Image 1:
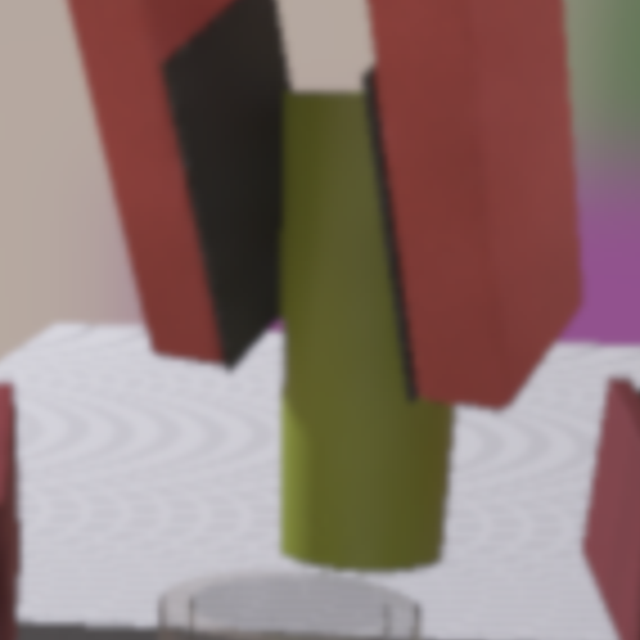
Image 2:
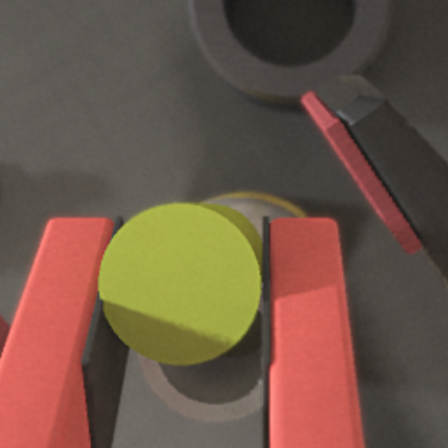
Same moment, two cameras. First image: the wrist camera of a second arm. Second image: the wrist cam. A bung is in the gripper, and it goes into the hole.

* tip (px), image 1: [360, 552]
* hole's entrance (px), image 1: [289, 605]
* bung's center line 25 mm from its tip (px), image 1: [377, 241]
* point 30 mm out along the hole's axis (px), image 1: [306, 205]
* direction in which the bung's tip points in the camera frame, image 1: [-0.02, 0.97, 0.25]
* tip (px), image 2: [211, 255]
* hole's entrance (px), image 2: [214, 347]
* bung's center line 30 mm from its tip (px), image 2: [186, 278]
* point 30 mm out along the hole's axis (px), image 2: [191, 394]
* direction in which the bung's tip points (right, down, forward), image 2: [0.03, -0.10, 0.99]
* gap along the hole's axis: 2 mm
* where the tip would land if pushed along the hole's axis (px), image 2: [212, 255]
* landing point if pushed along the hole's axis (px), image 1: [359, 571]
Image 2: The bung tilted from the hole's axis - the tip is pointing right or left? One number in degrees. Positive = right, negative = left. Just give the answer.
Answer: 0.0
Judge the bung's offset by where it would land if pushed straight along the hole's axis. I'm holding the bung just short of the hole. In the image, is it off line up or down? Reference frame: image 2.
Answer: up
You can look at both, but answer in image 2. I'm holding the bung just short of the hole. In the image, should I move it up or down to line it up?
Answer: down
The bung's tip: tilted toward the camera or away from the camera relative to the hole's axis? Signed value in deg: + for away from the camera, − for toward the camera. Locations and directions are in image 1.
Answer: 0.0
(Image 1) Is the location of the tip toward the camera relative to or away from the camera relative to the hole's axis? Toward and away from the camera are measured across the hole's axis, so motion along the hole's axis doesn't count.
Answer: away
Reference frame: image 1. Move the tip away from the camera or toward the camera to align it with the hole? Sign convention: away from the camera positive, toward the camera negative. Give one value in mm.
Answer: -11
